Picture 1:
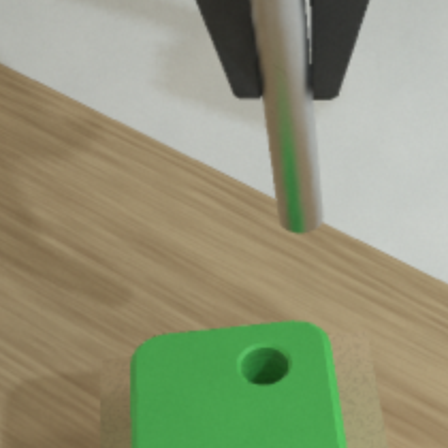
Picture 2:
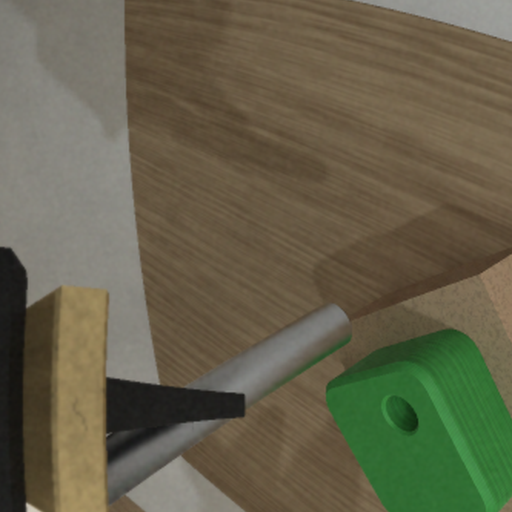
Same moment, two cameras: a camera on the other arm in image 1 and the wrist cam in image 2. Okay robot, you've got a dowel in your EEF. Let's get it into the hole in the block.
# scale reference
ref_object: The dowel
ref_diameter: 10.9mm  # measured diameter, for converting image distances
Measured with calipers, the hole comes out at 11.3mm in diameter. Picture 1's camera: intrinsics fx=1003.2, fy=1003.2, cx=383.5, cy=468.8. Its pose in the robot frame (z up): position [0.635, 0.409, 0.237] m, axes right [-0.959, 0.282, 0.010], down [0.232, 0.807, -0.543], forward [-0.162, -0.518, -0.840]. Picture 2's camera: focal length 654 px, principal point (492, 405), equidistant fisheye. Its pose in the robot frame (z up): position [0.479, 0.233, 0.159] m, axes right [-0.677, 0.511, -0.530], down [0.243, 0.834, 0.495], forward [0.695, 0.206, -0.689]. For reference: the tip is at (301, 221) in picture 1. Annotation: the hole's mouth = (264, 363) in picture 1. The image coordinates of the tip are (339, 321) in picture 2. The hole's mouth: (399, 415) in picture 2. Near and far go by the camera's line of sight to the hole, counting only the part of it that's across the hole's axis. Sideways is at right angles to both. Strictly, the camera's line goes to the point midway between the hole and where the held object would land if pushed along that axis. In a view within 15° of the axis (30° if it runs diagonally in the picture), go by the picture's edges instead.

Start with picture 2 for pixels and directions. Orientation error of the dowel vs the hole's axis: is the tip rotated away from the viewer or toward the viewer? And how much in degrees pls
toward, 1.3°
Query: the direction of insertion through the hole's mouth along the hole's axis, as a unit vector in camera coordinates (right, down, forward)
[0.53, -0.49, 0.69]
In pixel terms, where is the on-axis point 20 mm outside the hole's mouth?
(350, 455)
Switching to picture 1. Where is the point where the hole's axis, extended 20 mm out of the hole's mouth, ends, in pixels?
(255, 305)
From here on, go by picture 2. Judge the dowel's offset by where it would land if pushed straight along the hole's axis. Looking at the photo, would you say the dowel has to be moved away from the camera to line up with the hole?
Yes
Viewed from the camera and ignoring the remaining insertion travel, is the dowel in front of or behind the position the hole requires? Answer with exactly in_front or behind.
in_front
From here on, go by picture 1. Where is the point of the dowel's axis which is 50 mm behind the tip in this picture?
(280, 33)
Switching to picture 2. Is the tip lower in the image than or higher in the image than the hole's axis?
higher
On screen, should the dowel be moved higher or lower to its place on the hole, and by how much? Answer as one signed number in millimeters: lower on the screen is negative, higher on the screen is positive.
-28.1 mm
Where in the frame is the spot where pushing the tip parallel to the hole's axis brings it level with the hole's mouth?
(376, 299)
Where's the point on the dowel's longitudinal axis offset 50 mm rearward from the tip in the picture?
(163, 432)
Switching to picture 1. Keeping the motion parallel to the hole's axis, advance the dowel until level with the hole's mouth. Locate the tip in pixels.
(304, 260)
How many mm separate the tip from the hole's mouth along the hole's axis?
13.3 mm
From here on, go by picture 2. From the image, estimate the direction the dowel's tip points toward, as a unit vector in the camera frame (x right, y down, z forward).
[0.55, -0.50, 0.67]
